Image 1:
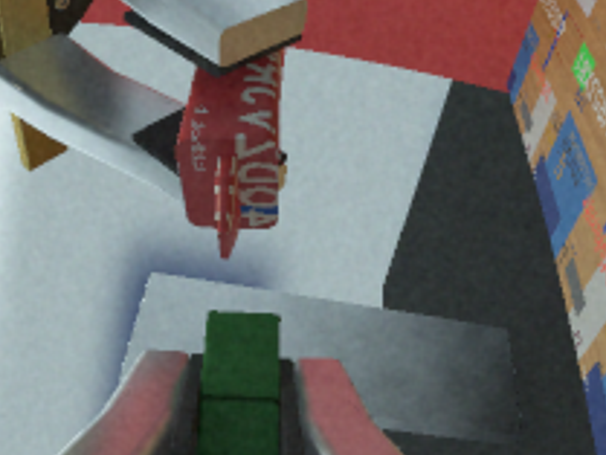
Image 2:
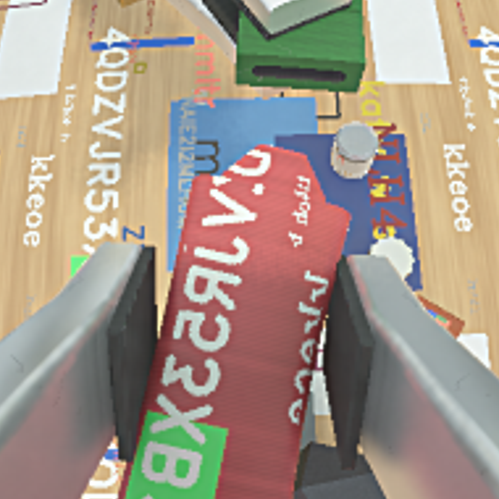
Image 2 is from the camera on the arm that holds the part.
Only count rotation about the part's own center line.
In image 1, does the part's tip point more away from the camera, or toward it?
Toward

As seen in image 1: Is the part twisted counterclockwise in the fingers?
Yes

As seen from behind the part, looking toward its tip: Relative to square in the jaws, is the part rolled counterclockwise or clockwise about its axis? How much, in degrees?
Clockwise, 4°

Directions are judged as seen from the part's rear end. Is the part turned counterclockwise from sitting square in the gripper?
No
